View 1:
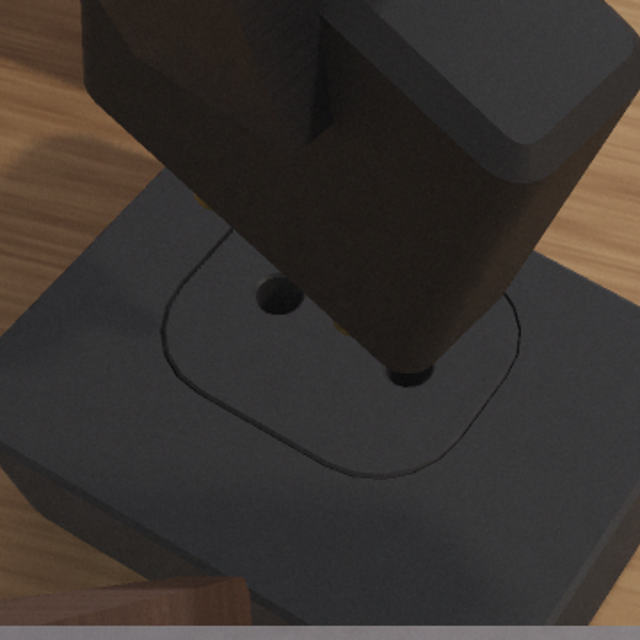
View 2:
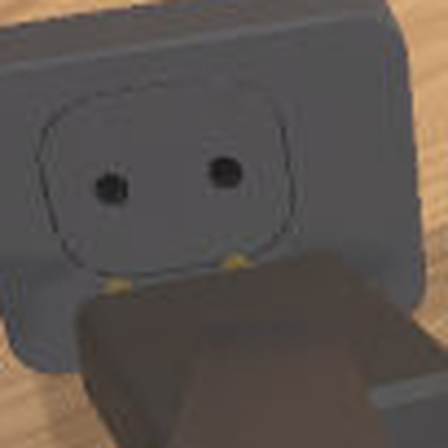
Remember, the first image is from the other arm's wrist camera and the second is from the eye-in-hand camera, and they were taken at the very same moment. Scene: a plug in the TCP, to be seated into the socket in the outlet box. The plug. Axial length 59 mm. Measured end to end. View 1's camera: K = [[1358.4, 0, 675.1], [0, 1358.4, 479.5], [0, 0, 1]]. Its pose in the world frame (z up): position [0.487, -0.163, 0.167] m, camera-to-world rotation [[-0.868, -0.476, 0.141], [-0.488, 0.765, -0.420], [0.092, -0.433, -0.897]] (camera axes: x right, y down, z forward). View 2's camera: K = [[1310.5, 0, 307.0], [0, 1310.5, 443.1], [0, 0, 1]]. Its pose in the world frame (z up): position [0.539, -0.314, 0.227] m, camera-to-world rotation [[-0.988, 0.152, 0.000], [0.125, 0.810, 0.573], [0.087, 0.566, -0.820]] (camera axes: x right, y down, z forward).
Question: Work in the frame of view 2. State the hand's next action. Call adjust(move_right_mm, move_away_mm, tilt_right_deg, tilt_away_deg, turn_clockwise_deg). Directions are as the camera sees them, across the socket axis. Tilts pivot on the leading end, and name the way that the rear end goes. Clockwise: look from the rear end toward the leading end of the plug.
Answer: adjust(-1.4, -5.9, -18, 4, -7)
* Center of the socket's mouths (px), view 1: (343, 329)
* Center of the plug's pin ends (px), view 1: (284, 257)
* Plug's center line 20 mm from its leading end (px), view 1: (308, 169)
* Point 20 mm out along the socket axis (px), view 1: (319, 231)
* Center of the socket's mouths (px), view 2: (167, 182)
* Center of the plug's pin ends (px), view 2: (177, 278)
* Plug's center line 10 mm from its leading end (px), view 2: (199, 304)
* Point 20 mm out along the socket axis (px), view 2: (167, 235)
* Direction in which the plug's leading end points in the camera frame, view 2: [-0.40, -0.48, 0.78]
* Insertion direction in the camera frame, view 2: [-0.09, -0.57, 0.82]
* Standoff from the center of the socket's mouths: 0.0227 m
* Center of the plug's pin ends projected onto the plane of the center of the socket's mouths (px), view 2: (176, 215)
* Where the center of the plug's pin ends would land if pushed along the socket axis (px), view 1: (315, 367)
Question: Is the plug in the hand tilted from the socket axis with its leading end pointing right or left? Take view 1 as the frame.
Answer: Left
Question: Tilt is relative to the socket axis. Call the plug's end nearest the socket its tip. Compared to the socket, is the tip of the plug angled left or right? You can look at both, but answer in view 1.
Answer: Left.
